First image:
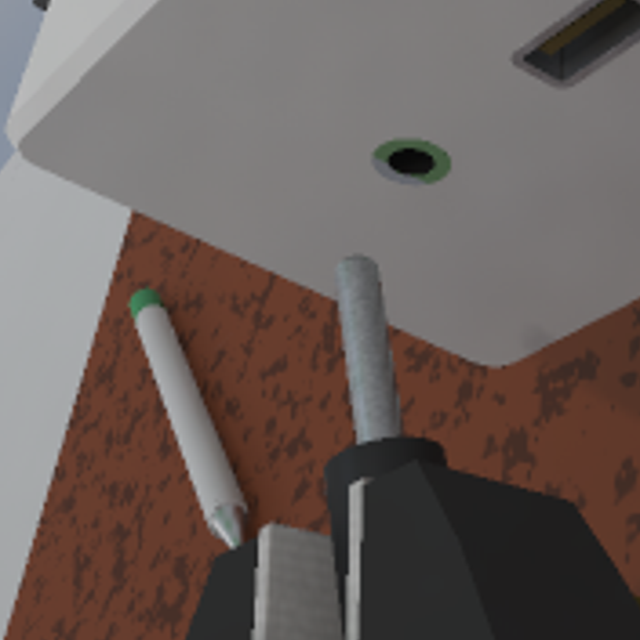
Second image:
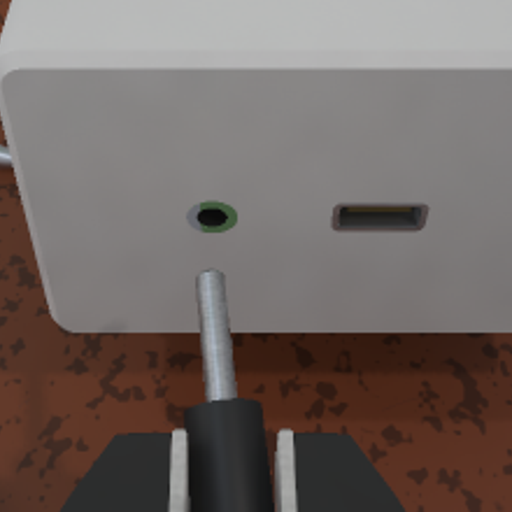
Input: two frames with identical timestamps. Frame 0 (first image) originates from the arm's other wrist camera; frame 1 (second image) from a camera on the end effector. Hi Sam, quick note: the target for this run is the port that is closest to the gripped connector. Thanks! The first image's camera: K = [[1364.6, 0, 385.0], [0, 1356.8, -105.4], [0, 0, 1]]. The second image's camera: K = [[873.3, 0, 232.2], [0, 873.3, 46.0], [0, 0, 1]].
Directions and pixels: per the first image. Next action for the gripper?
Swing the gripped connector's rear end 13.7° to the left, pivoting on its tip. Move the gripped connector 4 mm to the right and 3 mm further from the camera. Then slide it straight in.
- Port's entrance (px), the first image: (411, 162)
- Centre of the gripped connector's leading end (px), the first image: (355, 263)
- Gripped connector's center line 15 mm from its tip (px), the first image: (379, 426)
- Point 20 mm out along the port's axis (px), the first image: (394, 351)
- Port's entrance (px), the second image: (212, 217)
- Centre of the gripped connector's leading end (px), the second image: (209, 273)
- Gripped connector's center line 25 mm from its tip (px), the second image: (228, 470)
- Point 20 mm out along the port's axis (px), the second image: (209, 336)
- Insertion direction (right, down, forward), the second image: [0.00, -0.66, 0.75]
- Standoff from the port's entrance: 13 mm
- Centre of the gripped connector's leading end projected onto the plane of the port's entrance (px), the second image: (211, 196)
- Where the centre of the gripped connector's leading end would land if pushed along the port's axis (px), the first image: (369, 141)
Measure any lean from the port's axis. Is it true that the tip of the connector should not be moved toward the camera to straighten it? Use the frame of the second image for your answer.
Yes
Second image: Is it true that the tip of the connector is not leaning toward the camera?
No
